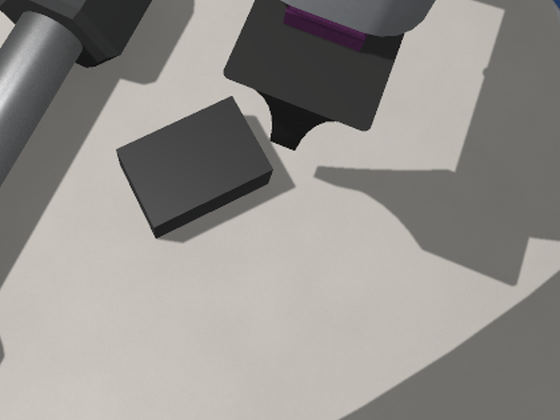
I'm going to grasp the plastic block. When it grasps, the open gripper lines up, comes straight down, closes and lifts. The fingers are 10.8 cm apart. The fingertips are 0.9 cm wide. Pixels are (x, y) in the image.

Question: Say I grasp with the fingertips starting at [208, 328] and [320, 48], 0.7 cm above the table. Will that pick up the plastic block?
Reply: No
